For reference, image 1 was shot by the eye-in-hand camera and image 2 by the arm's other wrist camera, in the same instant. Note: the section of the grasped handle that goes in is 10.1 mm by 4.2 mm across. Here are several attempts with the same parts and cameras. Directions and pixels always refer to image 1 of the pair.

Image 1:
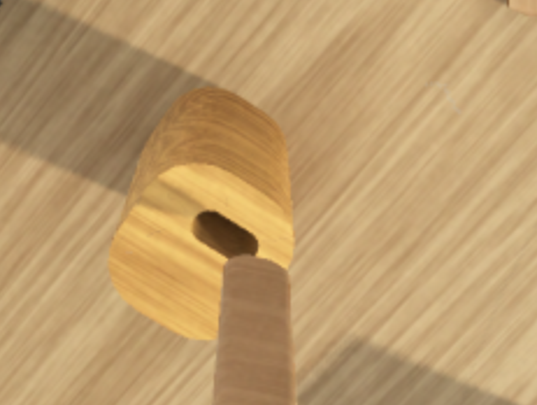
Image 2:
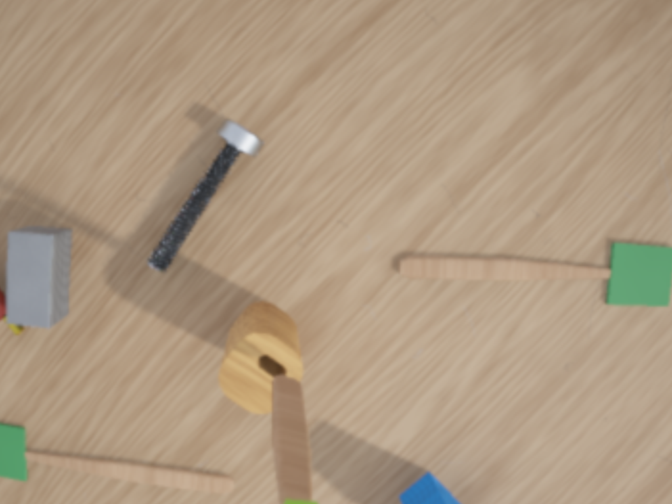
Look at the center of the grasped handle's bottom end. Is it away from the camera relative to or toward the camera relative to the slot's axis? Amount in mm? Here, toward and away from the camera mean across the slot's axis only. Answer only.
0.4 mm away

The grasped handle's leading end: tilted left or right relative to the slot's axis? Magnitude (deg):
0.0°

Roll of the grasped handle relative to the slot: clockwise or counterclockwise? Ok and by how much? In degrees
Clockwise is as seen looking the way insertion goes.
20.9° counterclockwise

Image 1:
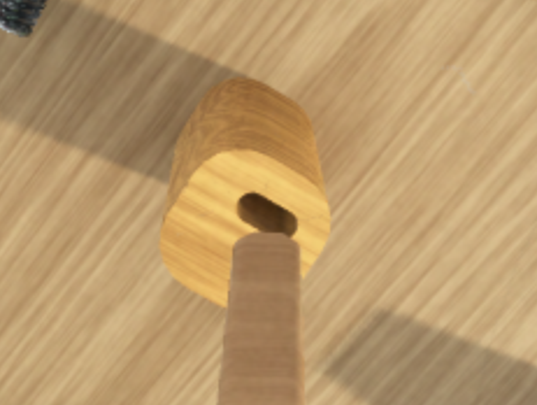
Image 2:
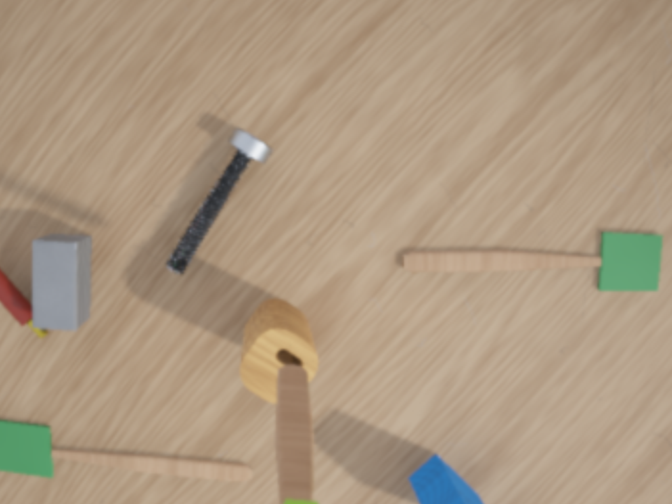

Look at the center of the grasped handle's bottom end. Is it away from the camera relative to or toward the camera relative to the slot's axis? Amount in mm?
5.9 mm toward

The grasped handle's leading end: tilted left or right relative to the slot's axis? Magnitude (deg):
2.1° right

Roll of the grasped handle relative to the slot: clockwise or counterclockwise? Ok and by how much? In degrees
29.9° counterclockwise

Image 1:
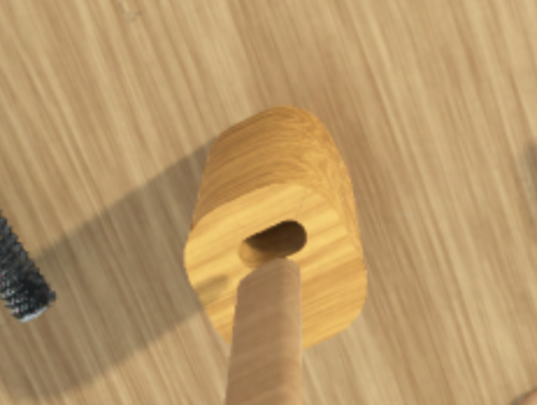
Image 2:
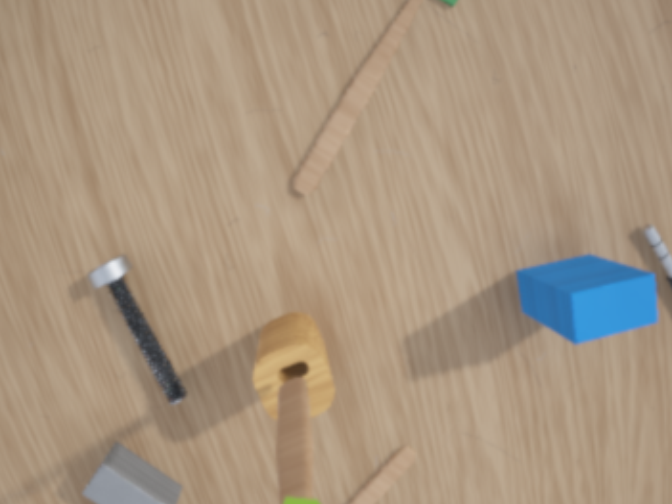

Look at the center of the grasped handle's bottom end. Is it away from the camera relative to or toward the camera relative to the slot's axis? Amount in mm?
0.7 mm away

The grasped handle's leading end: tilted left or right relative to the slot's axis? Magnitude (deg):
0.0°

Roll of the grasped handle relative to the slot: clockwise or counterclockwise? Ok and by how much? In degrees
0.6° counterclockwise

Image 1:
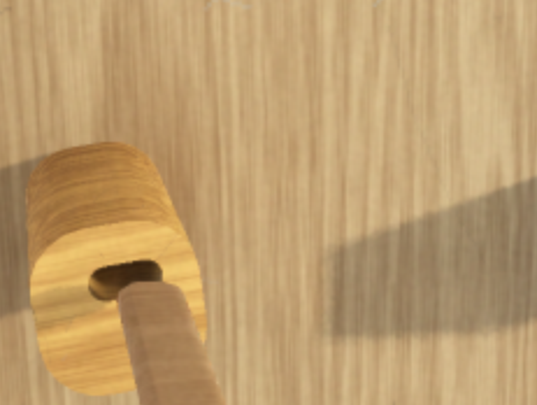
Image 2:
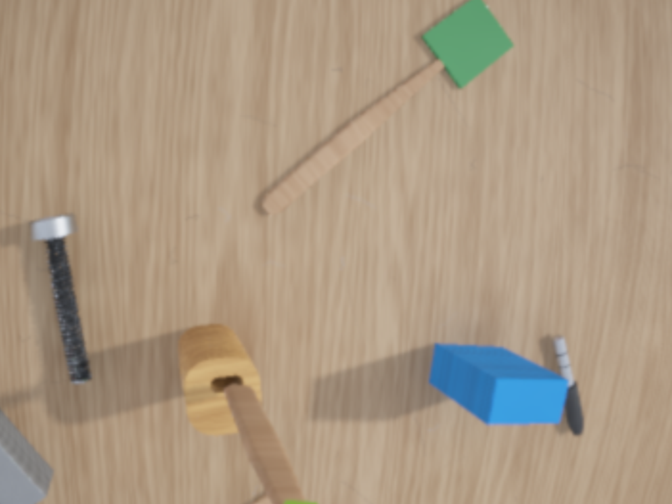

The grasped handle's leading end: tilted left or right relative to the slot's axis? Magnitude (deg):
0.0°

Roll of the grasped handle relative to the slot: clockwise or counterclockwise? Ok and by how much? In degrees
8.8° clockwise

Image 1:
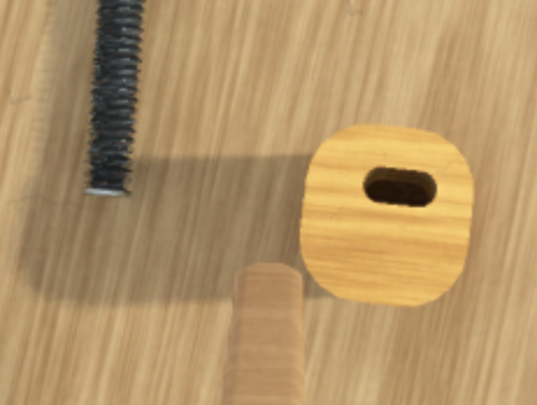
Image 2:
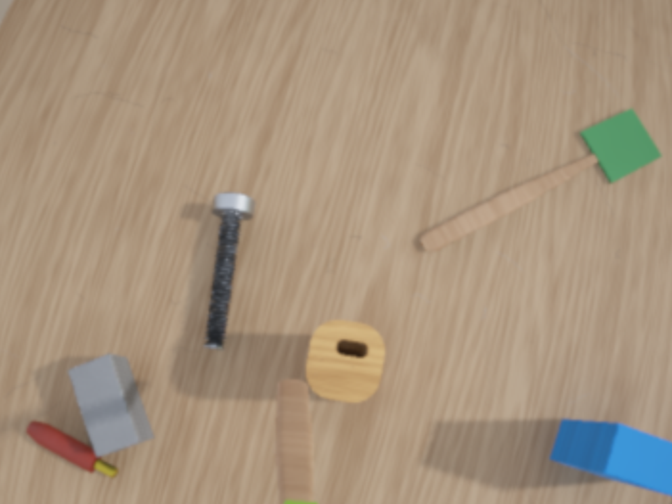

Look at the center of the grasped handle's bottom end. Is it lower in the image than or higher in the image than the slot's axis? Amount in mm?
13.1 mm lower

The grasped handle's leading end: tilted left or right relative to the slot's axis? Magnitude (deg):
3.8° left

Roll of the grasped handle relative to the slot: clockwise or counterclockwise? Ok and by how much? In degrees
3.5° counterclockwise
